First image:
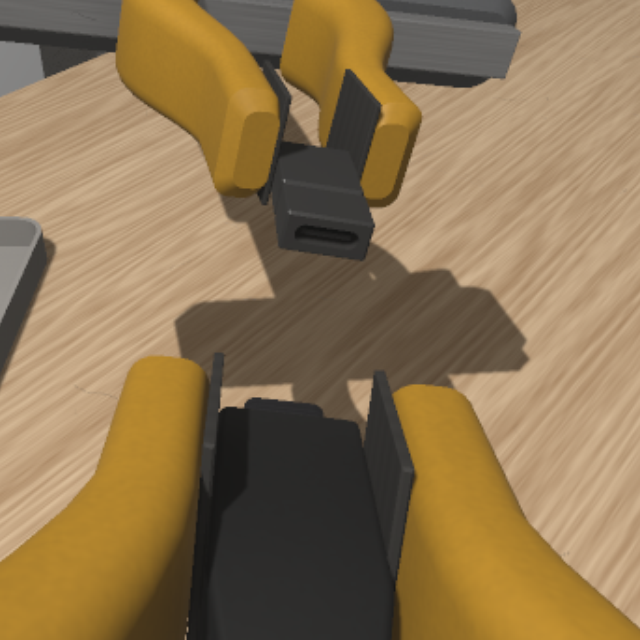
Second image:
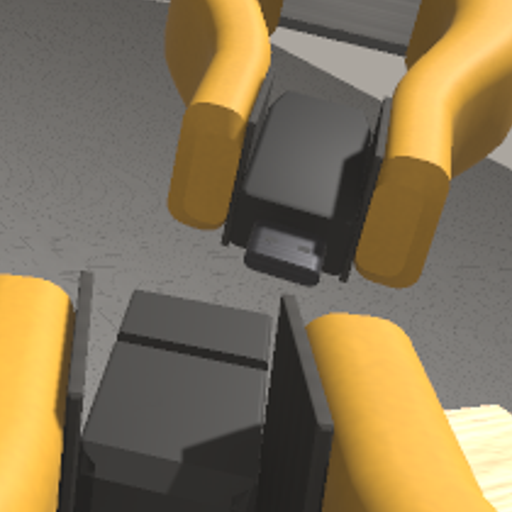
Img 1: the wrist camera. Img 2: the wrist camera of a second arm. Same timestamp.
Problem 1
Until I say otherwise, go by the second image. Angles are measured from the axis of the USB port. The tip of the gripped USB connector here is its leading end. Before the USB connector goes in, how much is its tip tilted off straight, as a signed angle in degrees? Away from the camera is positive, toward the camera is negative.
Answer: +12°
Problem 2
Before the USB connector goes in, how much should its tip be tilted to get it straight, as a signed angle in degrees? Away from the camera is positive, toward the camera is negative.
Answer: -12°
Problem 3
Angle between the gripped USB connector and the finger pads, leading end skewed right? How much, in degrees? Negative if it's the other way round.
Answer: 0
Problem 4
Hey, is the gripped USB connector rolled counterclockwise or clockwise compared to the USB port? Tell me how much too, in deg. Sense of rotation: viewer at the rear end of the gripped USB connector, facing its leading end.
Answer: Counterclockwise, 6°
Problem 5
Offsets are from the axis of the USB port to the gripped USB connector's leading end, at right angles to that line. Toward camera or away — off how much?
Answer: 6 mm away from the camera.
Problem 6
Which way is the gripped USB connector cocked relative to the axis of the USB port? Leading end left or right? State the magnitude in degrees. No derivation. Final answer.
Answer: Left, 5°
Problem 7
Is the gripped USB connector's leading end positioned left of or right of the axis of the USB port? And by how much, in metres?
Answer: Right, 0.007 m
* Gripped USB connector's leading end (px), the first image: (283, 409)
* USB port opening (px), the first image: (326, 237)
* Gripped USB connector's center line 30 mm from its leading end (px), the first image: (294, 628)
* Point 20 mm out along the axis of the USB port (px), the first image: (348, 329)
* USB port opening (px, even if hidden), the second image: (198, 331)
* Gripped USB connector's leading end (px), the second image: (280, 270)
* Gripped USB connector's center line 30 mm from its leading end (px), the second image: (314, 138)
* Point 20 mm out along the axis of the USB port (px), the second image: (218, 238)
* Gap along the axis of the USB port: 0.028 m
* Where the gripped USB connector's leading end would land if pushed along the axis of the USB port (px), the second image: (269, 409)
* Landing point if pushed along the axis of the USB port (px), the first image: (267, 267)
